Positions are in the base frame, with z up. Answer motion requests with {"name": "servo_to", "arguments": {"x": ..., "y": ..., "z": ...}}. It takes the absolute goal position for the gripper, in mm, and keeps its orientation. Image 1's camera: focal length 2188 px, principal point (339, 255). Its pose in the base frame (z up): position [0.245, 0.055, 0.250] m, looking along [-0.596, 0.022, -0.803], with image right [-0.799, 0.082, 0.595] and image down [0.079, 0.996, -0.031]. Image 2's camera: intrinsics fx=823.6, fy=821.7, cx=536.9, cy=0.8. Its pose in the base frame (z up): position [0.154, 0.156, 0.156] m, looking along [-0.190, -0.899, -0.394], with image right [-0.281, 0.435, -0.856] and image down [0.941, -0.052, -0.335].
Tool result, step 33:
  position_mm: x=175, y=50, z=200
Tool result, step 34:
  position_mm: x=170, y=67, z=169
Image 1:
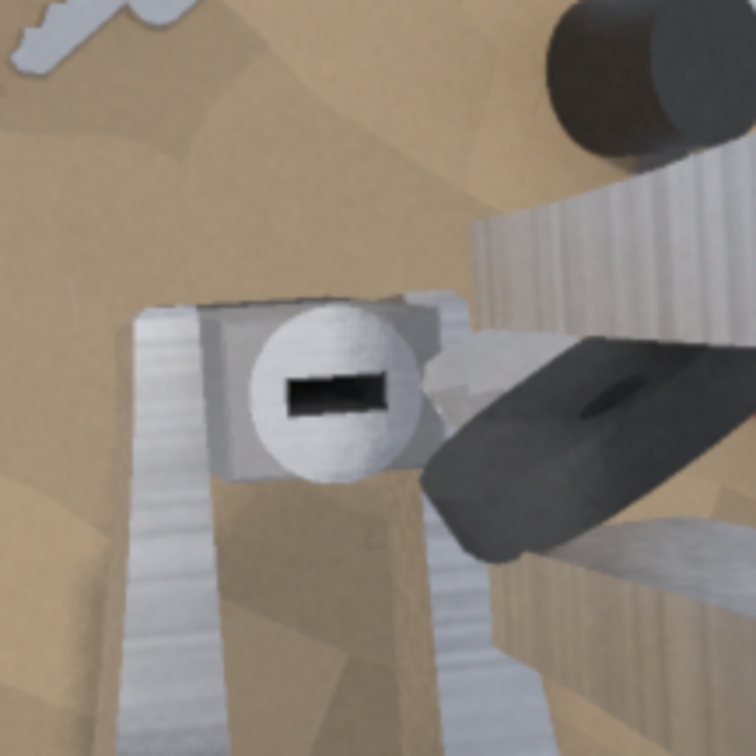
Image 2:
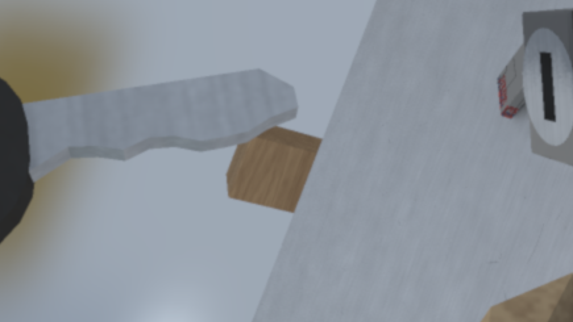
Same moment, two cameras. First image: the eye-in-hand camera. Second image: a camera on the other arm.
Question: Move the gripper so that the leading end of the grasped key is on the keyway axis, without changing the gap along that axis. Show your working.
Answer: Now at x=170, y=67, z=169
Move by x=1, y=3, z=-1
x: 170 + 1 = 171
y: 67 + 3 = 70
z: 169 - 1 = 168
Answer: {"name": "servo_to", "arguments": {"x": 171, "y": 70, "z": 168}}
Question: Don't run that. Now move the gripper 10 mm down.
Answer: {"name": "servo_to", "arguments": {"x": 170, "y": 67, "z": 159}}
